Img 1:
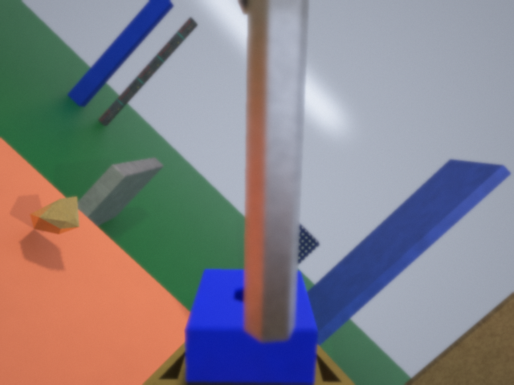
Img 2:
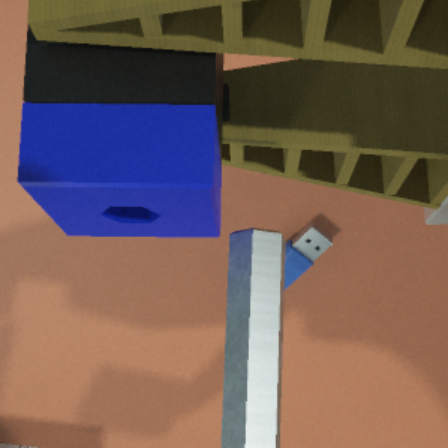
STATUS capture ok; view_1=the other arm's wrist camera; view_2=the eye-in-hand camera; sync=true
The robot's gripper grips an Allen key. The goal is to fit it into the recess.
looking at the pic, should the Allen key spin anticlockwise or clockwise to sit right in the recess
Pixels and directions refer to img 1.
anticlockwise
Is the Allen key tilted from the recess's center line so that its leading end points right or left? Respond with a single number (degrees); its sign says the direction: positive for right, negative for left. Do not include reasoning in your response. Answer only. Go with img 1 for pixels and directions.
0
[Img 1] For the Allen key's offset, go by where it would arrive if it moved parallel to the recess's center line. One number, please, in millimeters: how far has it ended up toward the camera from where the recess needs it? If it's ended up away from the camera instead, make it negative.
+15.9 mm
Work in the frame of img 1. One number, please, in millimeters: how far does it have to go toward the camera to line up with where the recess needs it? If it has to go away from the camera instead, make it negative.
-15.9 mm
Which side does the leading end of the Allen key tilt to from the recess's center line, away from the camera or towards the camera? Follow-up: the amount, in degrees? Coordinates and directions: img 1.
1° towards
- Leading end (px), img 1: (269, 330)
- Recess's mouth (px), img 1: (252, 294)
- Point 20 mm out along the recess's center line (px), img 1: (254, 188)
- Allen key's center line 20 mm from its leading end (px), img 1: (273, 190)
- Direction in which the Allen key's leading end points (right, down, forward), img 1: [-0.02, 0.98, 0.20]
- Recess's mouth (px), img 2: (130, 215)
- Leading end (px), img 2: (258, 234)
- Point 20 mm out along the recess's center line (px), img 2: (124, 374)
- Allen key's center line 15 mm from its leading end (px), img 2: (253, 358)
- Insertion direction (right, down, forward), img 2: [0.01, -0.99, 0.15]
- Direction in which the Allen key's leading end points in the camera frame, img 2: [0.04, -0.99, 0.15]
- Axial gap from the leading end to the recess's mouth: 3.1 mm
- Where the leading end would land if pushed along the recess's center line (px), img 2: (258, 210)
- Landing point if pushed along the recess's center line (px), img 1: (268, 350)
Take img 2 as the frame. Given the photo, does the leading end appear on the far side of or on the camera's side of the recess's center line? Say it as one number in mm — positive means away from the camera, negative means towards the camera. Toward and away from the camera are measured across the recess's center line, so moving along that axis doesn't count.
-3.9
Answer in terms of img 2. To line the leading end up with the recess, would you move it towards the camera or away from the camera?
Away
